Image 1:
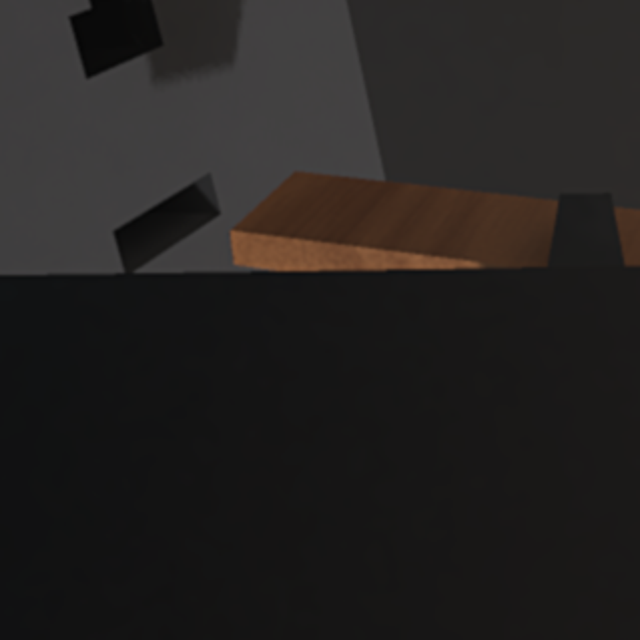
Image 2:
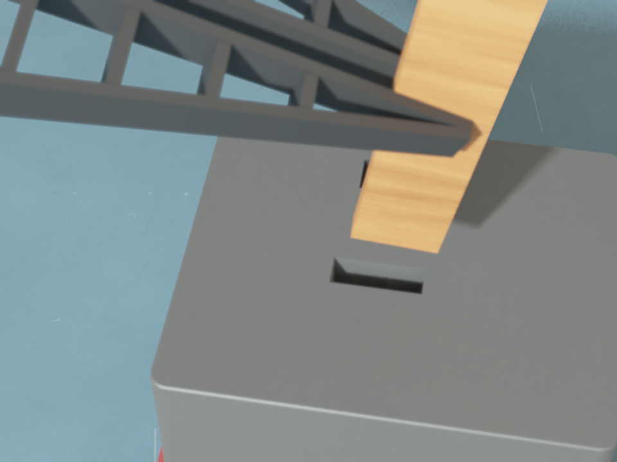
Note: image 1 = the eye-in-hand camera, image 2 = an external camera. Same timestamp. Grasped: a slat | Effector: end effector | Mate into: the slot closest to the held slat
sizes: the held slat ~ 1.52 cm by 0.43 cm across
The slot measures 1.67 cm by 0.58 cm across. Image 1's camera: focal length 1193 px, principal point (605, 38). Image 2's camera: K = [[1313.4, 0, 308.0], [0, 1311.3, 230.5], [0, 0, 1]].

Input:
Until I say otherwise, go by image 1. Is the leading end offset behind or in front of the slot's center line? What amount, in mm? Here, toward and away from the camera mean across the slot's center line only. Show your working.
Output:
Image 1: leading end at (264, 215), slot at (170, 222)
Image 2: leading end at (395, 234), slot at (377, 275)
Let g be the gap along the axis, d the offset away from image 1's camera, and s the offset downward in image 1
s ≈ -1.2 mm
In image 1 it looks 10.4 mm out along the axis: 0.73 g + 0.69 d = 10.4
In image 2 it looks 7.3 mm out along the axis: 0.61 g - 0.41 d - 0.68 s = 7.3
Solving: g = 12.1 mm, d = 2.2 mm
Answer: 2.2 mm behind
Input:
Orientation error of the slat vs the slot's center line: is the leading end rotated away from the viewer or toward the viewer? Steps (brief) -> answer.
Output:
If it were straight, the slat would be seen about 51° from end-on
It's seen about 62° from end-on
Its rear end leans 62 - 51 = 11° away from the viewer, so its leading end points toward the viewer
Answer: Toward
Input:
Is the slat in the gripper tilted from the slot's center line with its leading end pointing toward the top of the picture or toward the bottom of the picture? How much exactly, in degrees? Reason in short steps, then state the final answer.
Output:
Leading end at (264, 215)
30 mm back along its center line: (506, 245)
If it were straight, that would be at (487, 222)
The difference has a component of 22.4 px toward the bottom of the picture
At about 9.21 px/mm, that's 22.4 / 9.21 = 2.4 mm
Its rear end leans asin(2.4 / 30) = 5° that way, so its leading end points toward the top of the picture
Answer: 5 degrees up
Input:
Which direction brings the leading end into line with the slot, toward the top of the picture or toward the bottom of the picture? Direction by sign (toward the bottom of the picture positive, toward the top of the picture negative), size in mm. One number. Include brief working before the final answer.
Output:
Leading end at (264, 215), slot at (170, 222)
Gap along the axis ≈ 12.2 mm
Pushed straight in, it lands at (184, 213)
Its miss has a component of 9.7 px toward the top of the picture
Scale that way ≈ 8.38 px/mm
Offset = 9.7 / 8.38 = 1.2 mm
Answer: 1.2
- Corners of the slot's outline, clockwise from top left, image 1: (112, 231), (210, 171), (221, 214), (125, 277)
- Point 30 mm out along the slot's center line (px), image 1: (379, 229)
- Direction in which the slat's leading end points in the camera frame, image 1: [-0.97, -0.08, 0.23]
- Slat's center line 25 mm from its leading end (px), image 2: (422, 159)
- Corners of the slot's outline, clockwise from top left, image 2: (334, 257), (425, 268), (421, 294), (329, 282)
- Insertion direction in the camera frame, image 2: [0.00, 0.63, 0.78]
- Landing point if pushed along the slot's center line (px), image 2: (391, 277)
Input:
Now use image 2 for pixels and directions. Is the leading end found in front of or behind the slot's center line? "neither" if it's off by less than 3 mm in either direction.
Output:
neither
